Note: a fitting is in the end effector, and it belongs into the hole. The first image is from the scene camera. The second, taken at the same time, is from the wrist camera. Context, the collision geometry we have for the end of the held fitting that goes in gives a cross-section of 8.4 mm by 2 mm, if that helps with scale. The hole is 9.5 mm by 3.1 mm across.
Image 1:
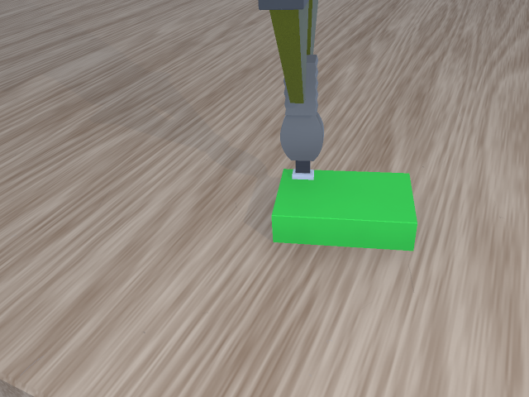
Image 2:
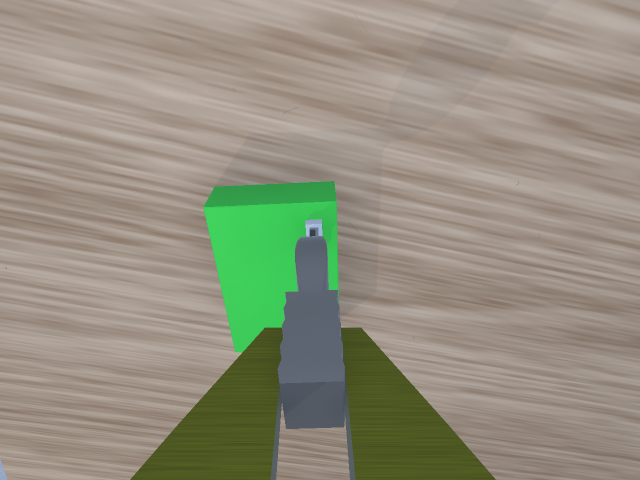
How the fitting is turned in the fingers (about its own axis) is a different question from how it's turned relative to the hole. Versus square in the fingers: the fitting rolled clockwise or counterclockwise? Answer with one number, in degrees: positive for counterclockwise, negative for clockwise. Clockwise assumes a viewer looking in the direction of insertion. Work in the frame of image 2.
3

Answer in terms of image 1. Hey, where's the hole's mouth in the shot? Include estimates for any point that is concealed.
[303, 172]

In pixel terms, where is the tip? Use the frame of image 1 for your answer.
[303, 172]

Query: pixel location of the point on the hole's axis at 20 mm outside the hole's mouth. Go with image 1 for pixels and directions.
[302, 141]

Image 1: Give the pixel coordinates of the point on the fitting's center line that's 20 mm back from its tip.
[302, 141]

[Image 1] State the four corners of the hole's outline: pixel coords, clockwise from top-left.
[295, 170], [311, 170], [311, 173], [294, 173]

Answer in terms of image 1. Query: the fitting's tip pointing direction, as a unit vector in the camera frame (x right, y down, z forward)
[0.06, 0.84, 0.55]

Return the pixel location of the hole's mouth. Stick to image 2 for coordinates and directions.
[314, 238]

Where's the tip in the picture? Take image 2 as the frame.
[313, 239]

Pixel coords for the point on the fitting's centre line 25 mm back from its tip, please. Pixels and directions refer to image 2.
[313, 282]

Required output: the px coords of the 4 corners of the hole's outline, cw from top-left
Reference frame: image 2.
[309, 227], [318, 227], [319, 249], [310, 250]

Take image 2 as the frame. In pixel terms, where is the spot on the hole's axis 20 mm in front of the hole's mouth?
[314, 272]

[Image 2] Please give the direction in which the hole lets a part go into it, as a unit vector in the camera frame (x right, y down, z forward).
[0.00, -0.51, 0.86]

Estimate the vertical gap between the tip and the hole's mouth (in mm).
0

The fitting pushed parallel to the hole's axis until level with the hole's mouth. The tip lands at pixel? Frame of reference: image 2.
[313, 238]

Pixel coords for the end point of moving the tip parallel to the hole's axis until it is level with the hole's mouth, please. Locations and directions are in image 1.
[303, 172]
